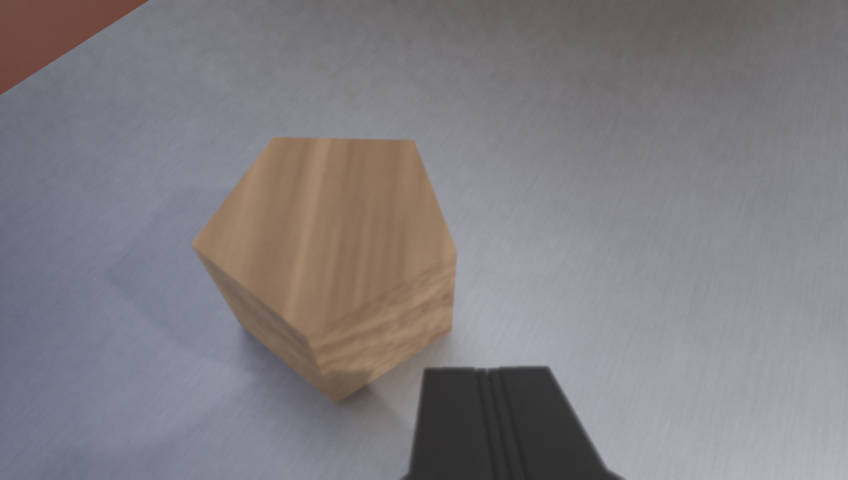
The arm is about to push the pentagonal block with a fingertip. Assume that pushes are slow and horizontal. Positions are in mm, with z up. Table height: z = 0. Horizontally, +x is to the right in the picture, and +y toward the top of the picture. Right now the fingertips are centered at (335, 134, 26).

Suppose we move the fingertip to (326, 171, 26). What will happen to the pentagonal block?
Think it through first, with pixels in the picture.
The push goes from (485, 416) to (435, 242).
In the picture, it goes mostly up.
The center of mass is at (340, 260). Projected to the push's height, it's at (334, 235).
The push's line passes right of the center of mass.
Pushing up, right of the center of mass, turns it counterclockwise.
Answer: It slides, and turns counterclockwise by about 25° (seen from above).

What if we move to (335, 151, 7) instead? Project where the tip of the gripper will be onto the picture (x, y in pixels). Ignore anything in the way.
(472, 370)

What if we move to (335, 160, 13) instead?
(472, 320)

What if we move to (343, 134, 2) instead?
(514, 453)
